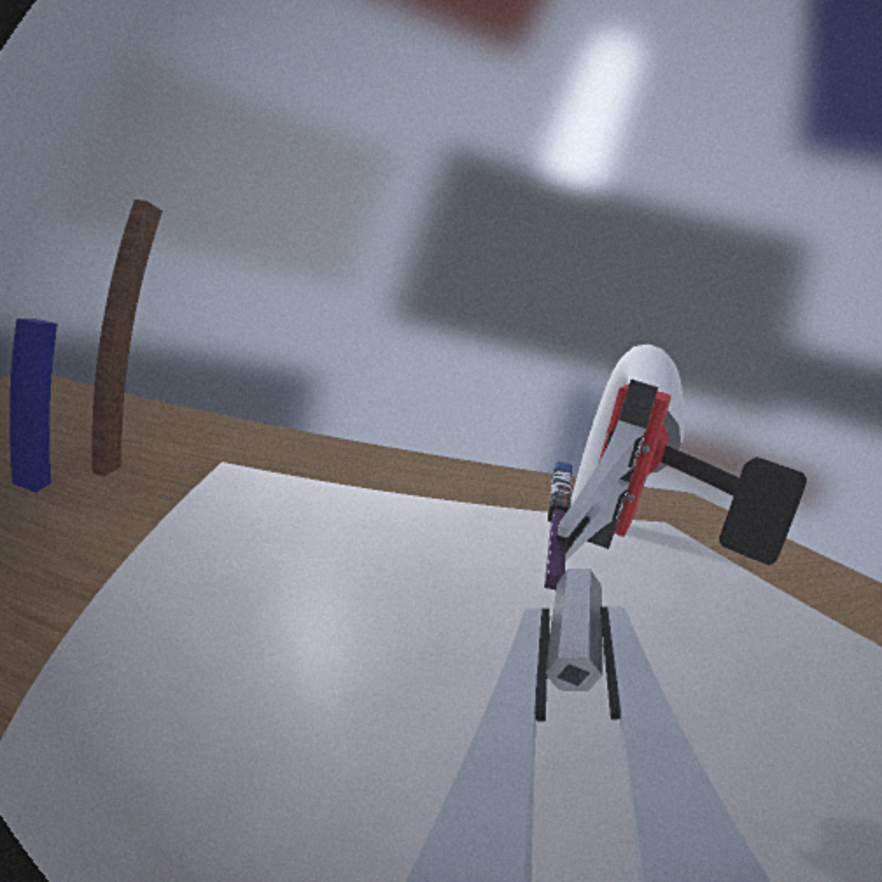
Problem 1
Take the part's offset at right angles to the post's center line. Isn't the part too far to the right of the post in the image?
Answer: Yes

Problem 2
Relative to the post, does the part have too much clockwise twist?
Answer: Yes.

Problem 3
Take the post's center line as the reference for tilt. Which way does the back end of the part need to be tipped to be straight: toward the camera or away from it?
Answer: The back end needs to be tipped away from the camera.

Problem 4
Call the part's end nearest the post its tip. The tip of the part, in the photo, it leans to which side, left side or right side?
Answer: right

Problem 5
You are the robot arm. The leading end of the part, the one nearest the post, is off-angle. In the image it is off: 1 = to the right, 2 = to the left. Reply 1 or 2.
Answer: 1

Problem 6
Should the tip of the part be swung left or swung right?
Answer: It should be swung left.
